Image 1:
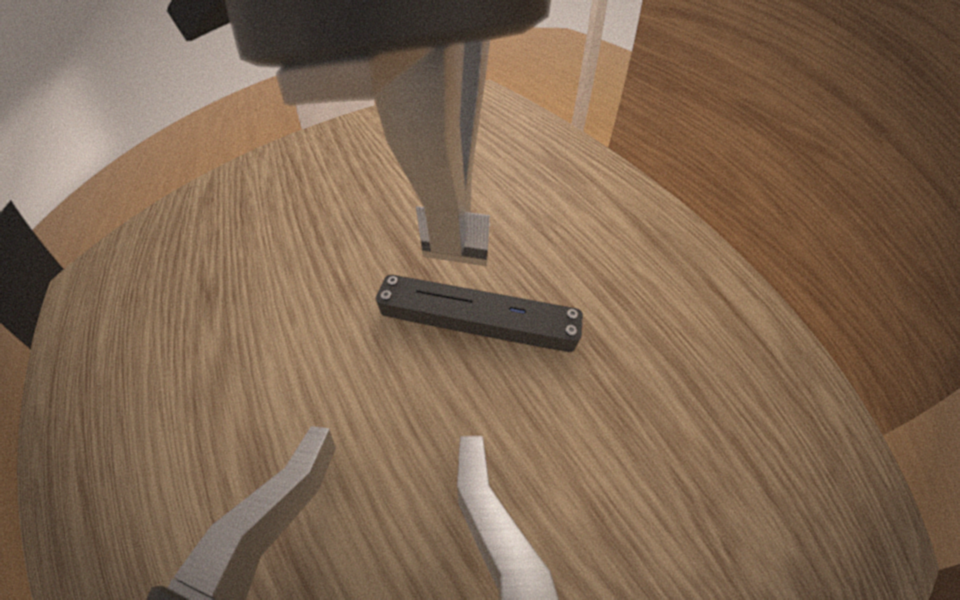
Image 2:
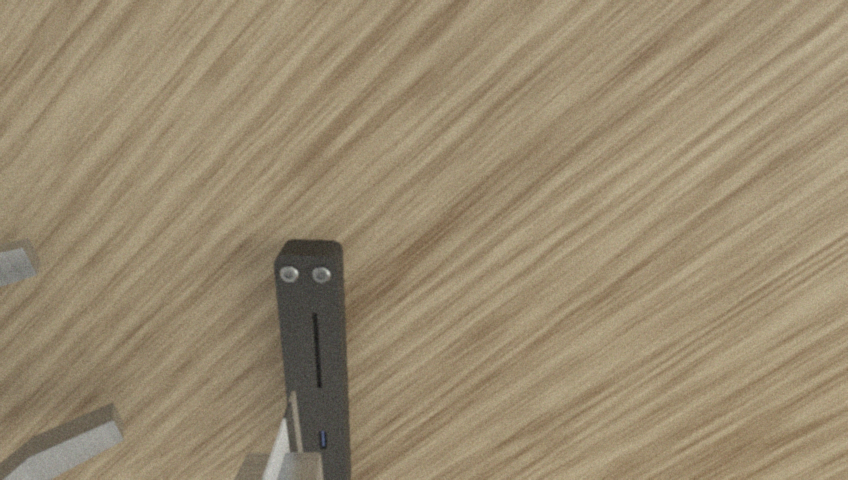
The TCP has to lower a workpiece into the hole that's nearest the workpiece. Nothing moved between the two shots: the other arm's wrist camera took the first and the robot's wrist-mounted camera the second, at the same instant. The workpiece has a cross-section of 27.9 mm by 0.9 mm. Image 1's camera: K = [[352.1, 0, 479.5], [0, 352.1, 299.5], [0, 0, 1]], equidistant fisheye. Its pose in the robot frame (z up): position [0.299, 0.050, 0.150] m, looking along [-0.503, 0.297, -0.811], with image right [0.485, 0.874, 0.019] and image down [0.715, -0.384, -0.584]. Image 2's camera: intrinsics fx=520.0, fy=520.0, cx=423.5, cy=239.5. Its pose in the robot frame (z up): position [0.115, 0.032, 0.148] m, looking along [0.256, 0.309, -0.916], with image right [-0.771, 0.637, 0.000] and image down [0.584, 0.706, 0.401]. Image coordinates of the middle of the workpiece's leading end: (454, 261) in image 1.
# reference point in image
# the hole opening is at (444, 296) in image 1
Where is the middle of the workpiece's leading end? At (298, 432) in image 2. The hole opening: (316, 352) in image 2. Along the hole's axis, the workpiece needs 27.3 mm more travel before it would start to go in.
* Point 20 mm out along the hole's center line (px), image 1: (441, 269)
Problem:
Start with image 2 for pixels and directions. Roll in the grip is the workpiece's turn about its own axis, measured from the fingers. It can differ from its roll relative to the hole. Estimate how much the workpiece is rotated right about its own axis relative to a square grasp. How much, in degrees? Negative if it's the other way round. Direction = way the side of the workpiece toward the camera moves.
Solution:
0
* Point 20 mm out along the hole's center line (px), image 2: (303, 395)
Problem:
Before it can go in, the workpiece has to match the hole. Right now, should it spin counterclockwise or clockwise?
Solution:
clockwise
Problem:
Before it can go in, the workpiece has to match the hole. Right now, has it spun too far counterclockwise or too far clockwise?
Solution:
counterclockwise
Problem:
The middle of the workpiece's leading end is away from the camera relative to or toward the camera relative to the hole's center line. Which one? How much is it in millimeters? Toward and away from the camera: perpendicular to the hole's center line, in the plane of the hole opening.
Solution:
Away, 6 mm
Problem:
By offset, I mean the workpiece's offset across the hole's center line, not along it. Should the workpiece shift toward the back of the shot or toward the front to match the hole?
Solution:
Toward the front
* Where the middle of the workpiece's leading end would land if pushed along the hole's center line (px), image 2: (317, 369)
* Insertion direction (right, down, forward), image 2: [0.00, -0.40, 0.92]
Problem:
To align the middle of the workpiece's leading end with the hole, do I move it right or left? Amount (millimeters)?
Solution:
Left, 2 mm
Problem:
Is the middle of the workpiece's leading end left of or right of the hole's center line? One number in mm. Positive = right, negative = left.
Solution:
+2
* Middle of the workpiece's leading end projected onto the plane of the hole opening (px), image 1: (456, 298)
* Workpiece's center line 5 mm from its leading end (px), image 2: (294, 446)
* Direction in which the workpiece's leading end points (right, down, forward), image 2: [0.00, -0.40, 0.92]
